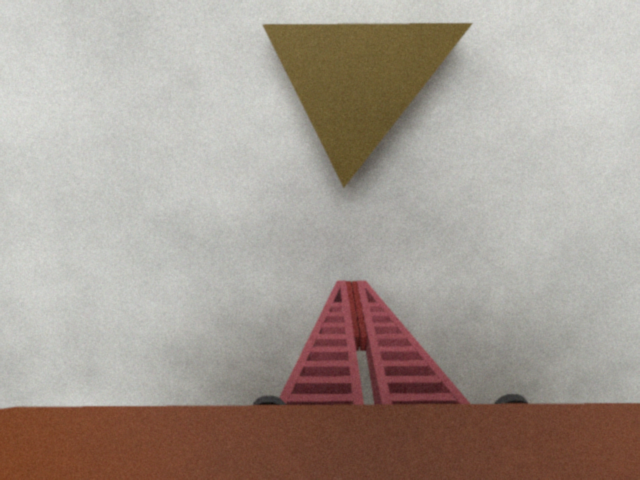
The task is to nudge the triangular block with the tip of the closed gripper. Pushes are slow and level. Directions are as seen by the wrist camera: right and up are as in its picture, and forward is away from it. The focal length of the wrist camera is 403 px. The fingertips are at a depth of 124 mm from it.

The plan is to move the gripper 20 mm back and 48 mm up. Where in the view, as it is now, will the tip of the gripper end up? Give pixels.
(356, 112)

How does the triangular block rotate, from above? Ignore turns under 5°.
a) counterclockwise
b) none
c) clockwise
c

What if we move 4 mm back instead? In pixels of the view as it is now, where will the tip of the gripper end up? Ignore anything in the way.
(352, 288)

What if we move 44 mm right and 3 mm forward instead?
(489, 286)
